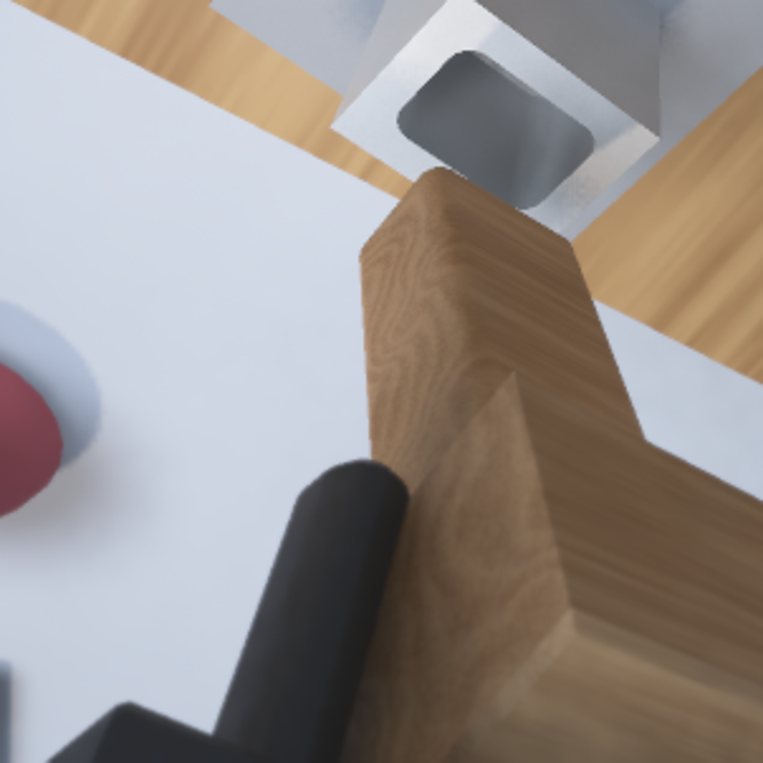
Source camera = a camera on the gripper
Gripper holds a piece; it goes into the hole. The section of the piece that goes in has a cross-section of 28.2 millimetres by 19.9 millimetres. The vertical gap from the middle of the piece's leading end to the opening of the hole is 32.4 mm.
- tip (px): (469,254)
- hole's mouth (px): (497,133)
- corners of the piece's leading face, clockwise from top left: (433,158), (581,247), (502,343), (349,262)
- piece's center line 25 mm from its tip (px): (490,350)
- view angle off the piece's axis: 31°
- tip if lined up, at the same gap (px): (471,252)
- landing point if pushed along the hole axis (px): (495,134)
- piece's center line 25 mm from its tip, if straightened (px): (442,377)

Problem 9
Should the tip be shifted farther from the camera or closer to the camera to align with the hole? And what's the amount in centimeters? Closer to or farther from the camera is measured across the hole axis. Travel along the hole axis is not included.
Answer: 0.04 cm closer

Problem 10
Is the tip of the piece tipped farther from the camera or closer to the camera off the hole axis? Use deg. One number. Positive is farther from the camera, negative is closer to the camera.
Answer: +12

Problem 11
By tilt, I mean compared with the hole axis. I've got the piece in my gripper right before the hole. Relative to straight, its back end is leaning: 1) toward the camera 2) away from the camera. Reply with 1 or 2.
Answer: 1

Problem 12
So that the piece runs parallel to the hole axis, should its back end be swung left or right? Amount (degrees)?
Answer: 12° left

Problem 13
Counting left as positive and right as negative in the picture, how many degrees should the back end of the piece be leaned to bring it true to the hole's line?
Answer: 12°
